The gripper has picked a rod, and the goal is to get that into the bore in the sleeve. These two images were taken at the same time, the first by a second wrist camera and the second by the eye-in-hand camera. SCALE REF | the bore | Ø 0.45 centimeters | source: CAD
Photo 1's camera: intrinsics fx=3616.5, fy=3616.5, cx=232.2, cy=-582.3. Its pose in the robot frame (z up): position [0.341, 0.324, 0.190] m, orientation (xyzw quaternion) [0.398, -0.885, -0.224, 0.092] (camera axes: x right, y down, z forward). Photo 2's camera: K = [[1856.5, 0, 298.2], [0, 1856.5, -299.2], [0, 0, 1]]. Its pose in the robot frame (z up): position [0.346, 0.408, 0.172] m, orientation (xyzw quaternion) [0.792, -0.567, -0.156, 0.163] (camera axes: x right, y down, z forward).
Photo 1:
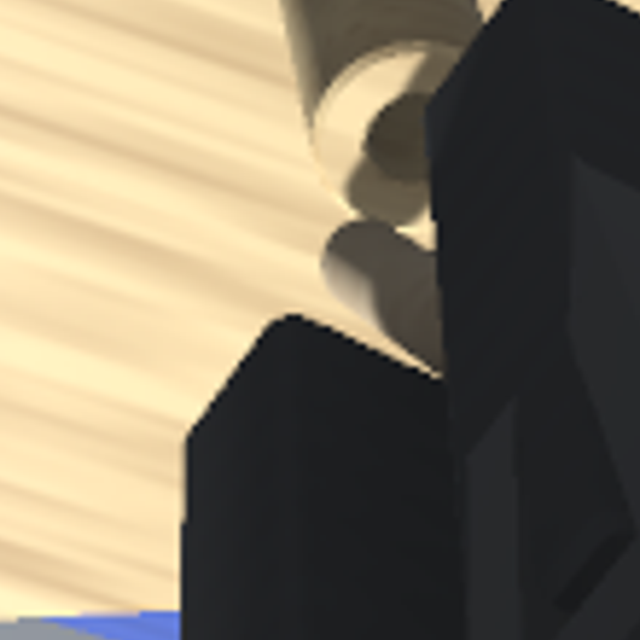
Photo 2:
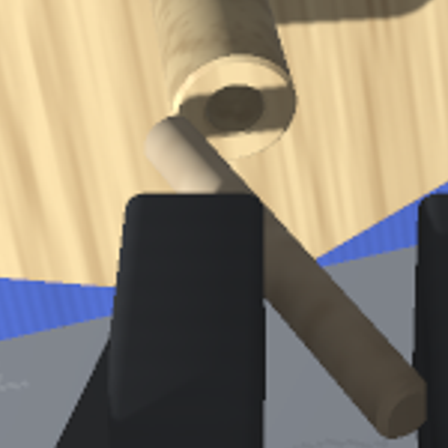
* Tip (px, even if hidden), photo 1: (361, 261)
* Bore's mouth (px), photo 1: (415, 141)
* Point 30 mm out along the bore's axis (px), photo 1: (515, 497)
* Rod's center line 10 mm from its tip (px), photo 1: (418, 300)
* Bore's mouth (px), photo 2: (235, 110)
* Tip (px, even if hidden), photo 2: (166, 136)
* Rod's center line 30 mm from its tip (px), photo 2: (380, 381)
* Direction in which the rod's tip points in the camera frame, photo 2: [-0.50, -0.32, 0.80]
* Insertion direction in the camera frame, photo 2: [-0.18, -0.40, 0.90]
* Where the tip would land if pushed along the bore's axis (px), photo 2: (162, 120)
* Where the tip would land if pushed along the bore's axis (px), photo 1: (356, 239)
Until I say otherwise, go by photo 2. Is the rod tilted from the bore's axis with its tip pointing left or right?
Left
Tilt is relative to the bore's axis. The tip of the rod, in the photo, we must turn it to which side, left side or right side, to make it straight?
right
